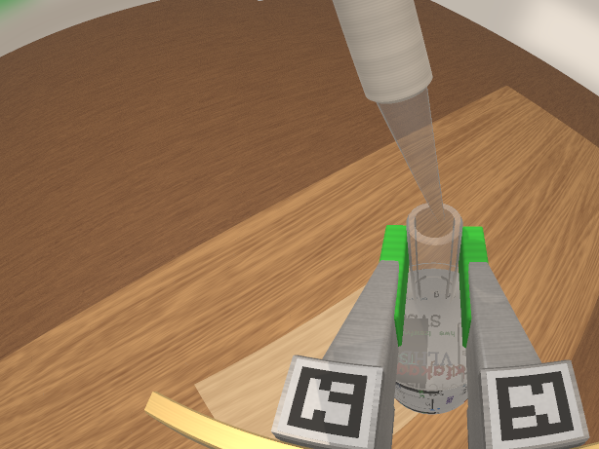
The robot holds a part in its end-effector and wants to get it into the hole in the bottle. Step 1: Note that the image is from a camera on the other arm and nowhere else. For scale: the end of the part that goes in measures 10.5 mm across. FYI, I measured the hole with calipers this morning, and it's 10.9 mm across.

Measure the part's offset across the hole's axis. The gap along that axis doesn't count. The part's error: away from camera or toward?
Toward the camera.
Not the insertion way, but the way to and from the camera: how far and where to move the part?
0.8 mm farther from the camera
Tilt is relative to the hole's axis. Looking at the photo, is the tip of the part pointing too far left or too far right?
It's pointing too far right.
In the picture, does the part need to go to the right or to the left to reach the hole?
It needs to go to the left.
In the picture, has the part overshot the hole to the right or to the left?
It has overshot to the right.
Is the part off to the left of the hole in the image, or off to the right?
It's off to the right.
